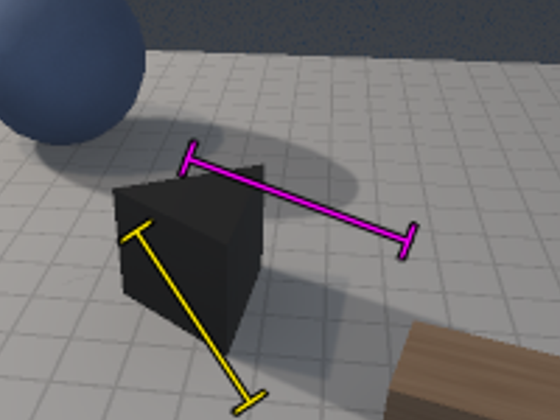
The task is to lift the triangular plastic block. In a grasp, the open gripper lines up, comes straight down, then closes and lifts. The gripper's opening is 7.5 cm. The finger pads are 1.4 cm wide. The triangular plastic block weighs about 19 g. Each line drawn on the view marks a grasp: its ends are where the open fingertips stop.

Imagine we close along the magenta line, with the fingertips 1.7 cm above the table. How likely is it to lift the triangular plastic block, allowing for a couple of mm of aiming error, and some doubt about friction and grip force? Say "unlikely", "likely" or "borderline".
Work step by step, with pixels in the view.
Open fingertips: (187, 158) and (407, 241)
Way in: clear.
Between the pads: nothing. They close 0.5 cm to the side of it.
Answer: unlikely
